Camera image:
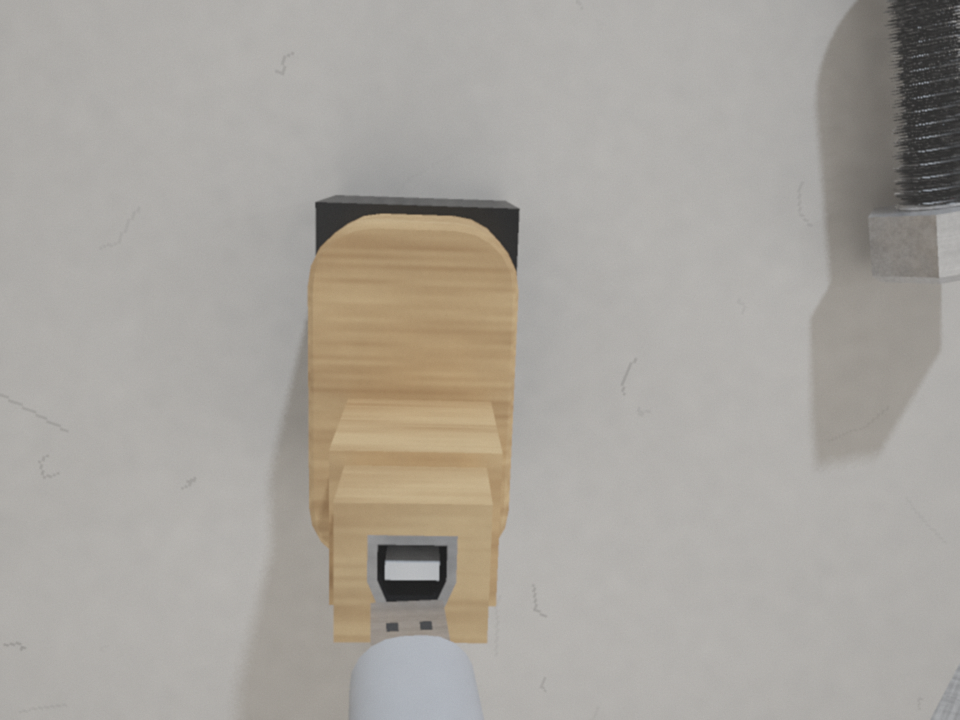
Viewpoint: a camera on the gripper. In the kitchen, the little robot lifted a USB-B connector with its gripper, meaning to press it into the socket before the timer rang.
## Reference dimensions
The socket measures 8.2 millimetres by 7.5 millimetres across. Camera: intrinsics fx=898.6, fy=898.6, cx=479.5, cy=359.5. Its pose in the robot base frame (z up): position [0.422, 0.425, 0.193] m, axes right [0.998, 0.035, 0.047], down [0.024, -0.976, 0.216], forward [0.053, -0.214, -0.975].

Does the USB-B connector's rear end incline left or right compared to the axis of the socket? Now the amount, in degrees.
Right, 5°
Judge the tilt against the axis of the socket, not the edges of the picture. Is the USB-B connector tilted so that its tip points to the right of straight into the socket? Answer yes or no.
no
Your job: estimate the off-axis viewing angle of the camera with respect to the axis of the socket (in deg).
26°
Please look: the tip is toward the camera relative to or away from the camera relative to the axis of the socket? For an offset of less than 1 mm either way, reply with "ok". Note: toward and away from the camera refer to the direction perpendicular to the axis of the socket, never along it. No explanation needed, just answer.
Away
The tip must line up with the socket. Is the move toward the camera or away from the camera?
Toward
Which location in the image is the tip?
[406, 630]
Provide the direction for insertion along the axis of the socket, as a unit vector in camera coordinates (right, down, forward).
[-0.05, -0.22, 0.98]
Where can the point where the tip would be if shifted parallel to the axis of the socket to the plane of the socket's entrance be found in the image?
[408, 601]
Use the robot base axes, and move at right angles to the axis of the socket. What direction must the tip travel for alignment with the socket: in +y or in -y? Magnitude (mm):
+y, 3.4 mm
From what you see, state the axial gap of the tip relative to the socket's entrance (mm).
6.8 mm
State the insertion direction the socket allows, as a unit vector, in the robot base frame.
[0.00, 0.00, -1.00]
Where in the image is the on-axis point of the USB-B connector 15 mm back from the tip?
[413, 710]
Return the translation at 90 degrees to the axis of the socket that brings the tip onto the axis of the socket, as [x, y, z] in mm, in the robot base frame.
[0.3, 3.4, 0.0]
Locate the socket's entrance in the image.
[411, 574]
